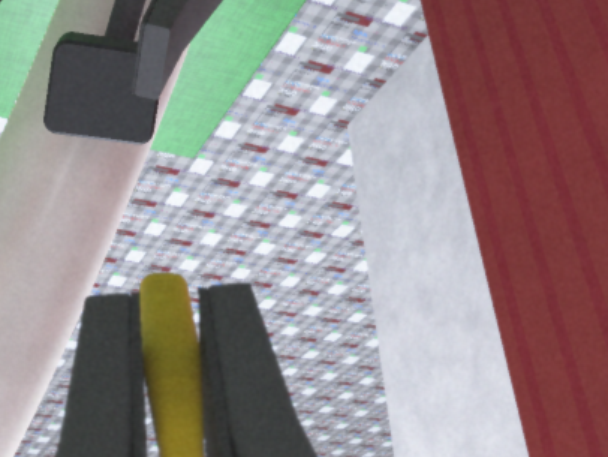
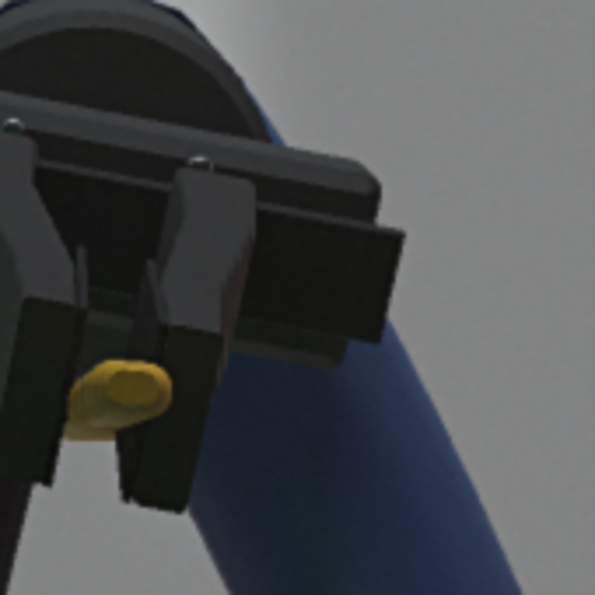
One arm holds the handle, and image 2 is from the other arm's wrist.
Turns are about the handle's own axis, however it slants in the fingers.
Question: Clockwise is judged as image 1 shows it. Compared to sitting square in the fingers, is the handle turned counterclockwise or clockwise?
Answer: clockwise
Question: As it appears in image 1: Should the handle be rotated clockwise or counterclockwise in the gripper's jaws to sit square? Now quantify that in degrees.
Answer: 6° counterclockwise
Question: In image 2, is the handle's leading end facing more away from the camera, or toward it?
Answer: toward
